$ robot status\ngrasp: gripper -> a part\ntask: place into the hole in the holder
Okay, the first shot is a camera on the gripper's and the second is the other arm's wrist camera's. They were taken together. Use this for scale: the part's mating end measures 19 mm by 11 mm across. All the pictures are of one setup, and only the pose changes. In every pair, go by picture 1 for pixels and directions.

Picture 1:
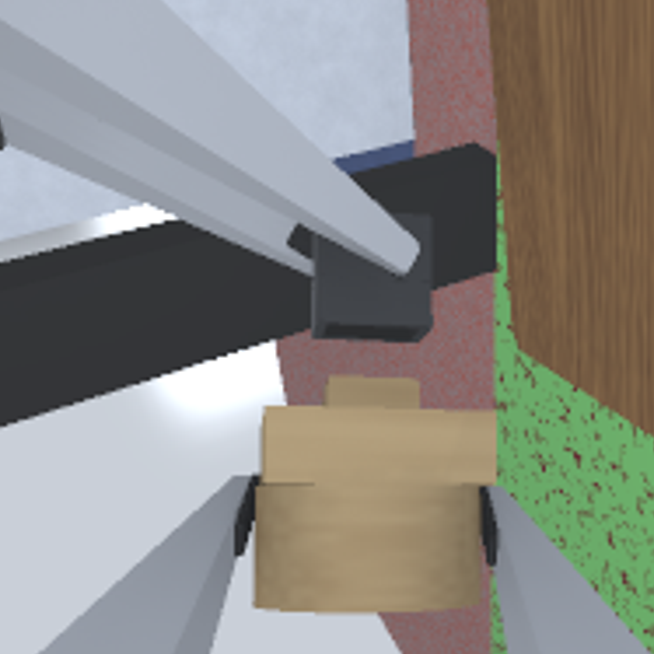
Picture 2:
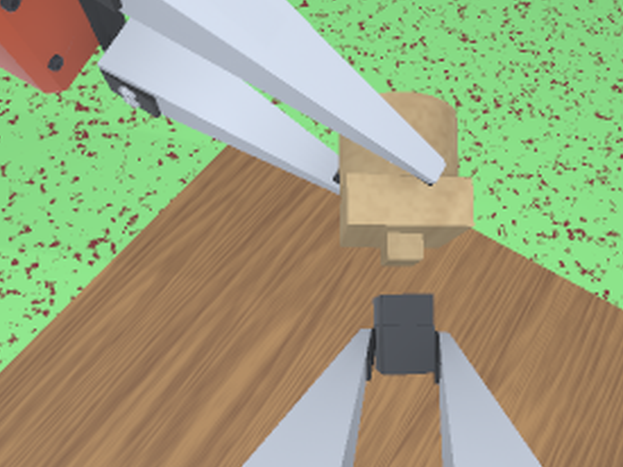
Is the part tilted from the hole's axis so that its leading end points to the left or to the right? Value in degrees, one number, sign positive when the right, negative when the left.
0

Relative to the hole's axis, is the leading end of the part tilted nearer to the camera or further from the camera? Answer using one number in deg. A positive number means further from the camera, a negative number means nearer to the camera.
0

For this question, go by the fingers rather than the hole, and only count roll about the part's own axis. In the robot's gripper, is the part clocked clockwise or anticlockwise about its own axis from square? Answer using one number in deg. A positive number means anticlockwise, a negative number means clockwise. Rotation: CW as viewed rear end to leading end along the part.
-9

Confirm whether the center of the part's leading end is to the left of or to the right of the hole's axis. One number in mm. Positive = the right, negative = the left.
-0.1
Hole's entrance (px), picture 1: (370, 332)
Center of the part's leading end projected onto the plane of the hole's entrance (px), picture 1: (370, 332)

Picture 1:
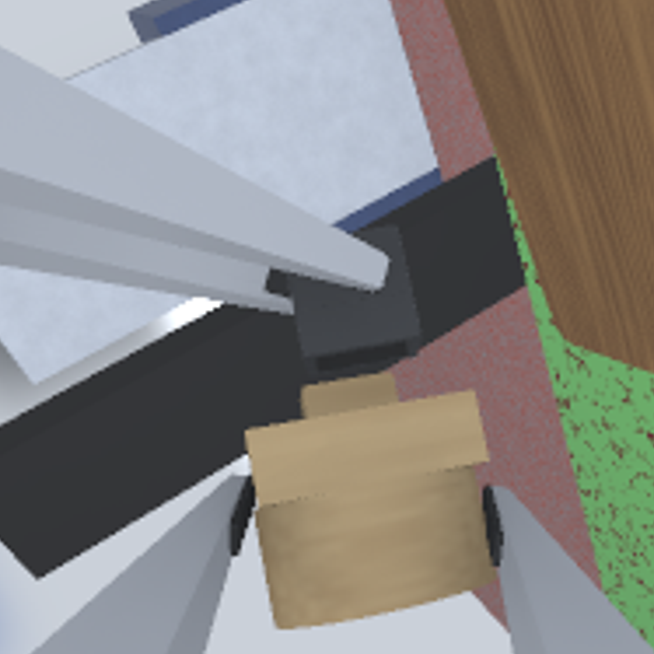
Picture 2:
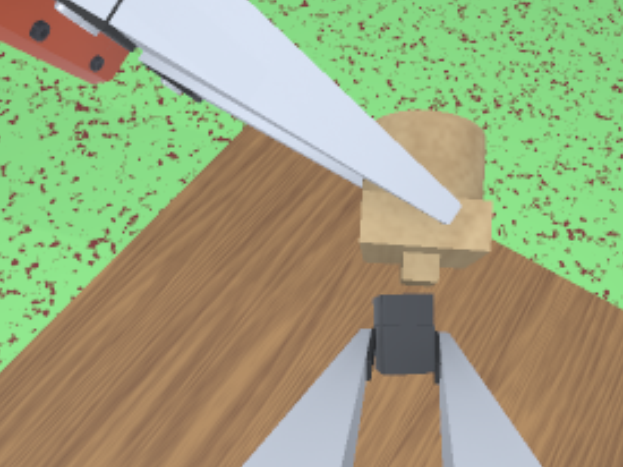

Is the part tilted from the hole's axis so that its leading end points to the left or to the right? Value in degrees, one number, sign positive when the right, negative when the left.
0

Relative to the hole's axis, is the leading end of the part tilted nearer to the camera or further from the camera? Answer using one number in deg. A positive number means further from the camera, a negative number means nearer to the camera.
-5

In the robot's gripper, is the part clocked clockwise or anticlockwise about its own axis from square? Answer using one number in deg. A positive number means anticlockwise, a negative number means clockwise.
-8

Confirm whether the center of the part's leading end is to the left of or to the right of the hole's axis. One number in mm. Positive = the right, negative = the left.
-4.9
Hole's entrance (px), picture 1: (363, 356)
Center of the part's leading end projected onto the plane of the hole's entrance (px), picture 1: (341, 366)

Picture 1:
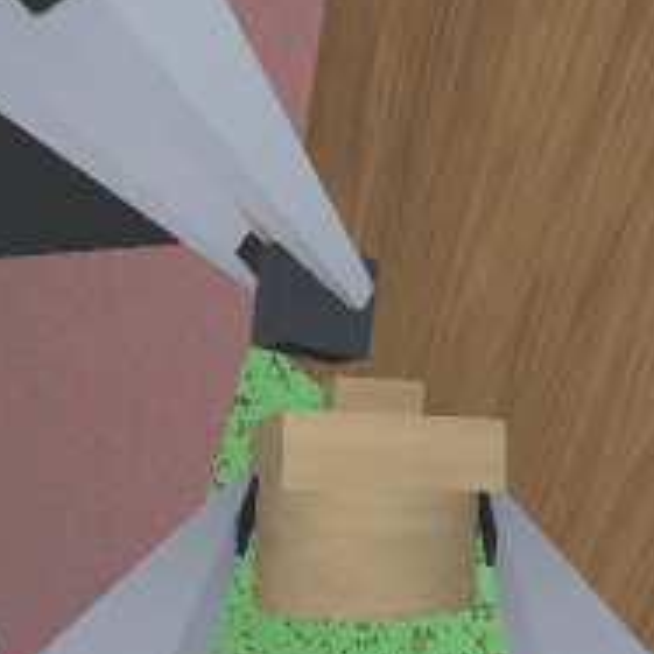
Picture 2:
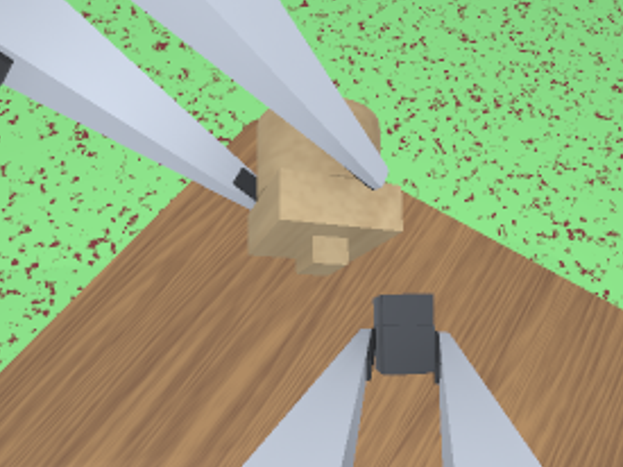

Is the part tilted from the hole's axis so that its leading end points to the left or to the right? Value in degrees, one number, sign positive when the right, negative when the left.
-5

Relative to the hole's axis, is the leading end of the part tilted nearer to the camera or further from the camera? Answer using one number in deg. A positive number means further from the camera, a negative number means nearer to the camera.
-3

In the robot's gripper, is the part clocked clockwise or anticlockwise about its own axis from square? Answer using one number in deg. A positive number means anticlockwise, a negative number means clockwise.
-18

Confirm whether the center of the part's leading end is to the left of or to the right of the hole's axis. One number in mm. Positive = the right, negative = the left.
+14.4
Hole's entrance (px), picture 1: (309, 352)
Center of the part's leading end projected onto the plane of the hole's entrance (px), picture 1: (376, 340)

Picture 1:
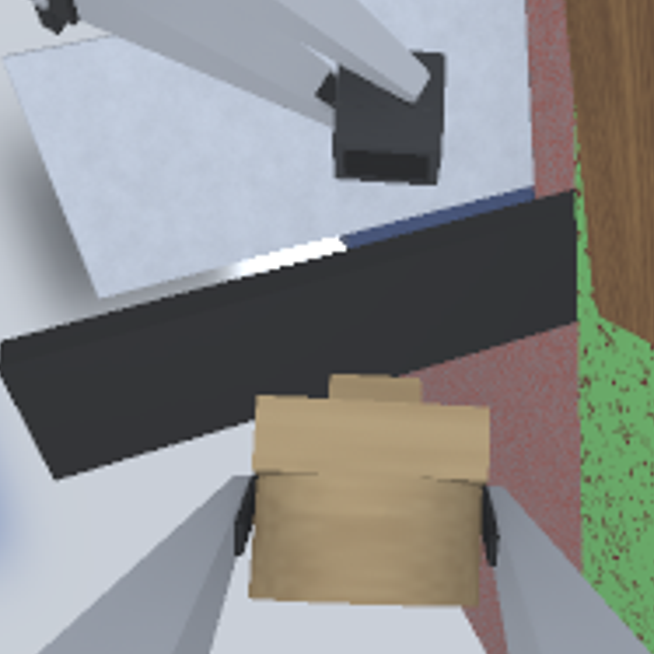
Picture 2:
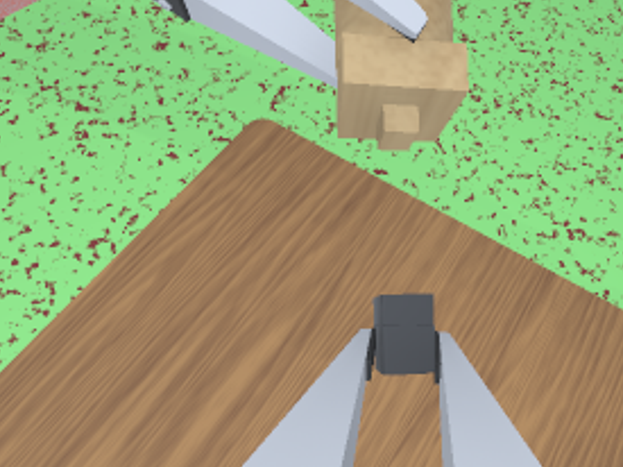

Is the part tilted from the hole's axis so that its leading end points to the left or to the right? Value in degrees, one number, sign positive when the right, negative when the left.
0

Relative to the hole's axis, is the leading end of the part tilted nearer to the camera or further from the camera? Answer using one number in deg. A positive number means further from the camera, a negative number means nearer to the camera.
0

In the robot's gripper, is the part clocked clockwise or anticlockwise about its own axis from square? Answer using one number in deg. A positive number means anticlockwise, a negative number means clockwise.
0

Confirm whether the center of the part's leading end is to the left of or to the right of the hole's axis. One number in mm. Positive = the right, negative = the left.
0.0
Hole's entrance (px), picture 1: (386, 165)
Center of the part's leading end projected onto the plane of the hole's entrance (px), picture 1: (386, 165)
